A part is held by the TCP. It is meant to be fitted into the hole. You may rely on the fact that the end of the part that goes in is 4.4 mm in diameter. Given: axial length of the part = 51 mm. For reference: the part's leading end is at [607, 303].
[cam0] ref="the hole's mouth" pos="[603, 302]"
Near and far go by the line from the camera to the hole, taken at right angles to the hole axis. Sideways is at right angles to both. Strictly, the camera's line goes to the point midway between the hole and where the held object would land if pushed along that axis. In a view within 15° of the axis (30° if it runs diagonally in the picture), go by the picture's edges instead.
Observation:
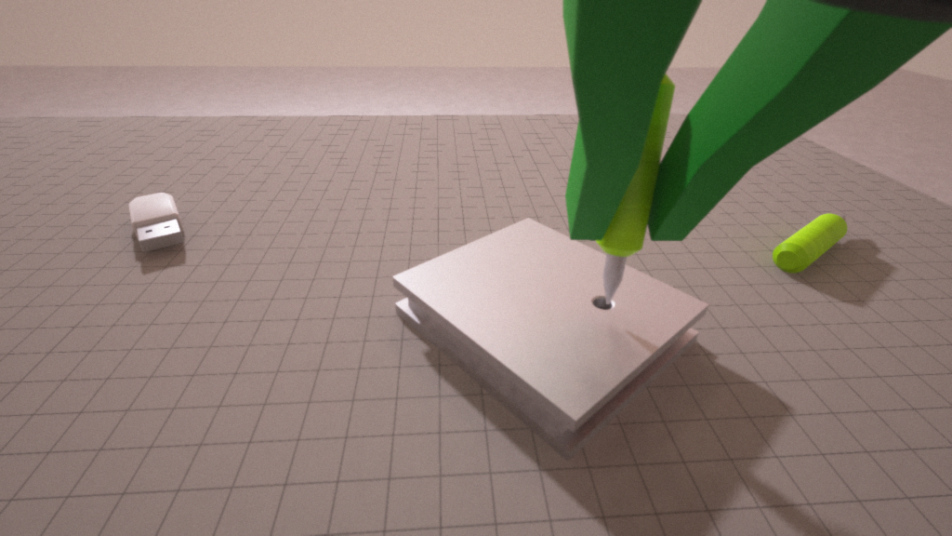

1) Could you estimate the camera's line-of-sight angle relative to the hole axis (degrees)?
54.0°
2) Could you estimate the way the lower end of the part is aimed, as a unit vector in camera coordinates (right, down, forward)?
[-0.08, 0.94, 0.32]
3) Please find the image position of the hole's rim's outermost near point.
[601, 308]
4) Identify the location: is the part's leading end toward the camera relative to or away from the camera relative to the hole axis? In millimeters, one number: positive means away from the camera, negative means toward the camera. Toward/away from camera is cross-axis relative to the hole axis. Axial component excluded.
-4.7
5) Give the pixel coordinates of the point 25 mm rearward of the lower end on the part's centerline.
[627, 199]
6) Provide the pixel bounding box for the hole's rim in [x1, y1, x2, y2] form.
[593, 296, 612, 308]
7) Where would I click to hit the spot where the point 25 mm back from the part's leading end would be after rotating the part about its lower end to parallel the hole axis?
[628, 207]
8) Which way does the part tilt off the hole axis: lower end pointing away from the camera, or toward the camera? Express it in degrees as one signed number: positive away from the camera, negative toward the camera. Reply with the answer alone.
-13.9
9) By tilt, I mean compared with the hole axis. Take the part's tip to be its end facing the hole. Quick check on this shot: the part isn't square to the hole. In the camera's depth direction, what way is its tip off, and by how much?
Toward the camera, 13.9°
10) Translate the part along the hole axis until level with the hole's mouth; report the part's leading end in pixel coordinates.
[605, 314]
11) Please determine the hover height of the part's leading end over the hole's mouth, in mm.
3.3 mm
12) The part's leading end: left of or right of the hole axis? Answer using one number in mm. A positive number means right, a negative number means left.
+1.1
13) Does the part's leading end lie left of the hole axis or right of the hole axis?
Right
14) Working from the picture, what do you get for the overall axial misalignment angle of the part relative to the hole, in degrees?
14.0°
